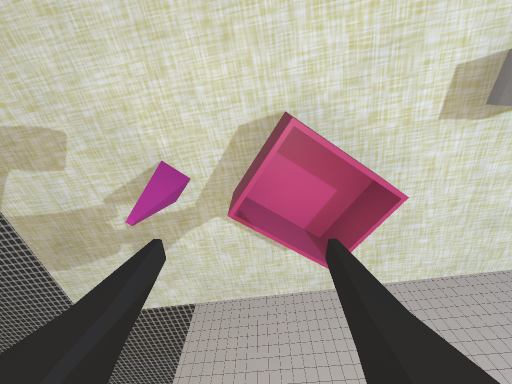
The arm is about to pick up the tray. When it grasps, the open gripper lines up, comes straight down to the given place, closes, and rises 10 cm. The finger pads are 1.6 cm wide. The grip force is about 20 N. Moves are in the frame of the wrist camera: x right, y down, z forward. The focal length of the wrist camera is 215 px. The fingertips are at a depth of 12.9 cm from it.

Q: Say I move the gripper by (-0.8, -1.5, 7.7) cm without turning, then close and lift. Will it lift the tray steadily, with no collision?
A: Yes
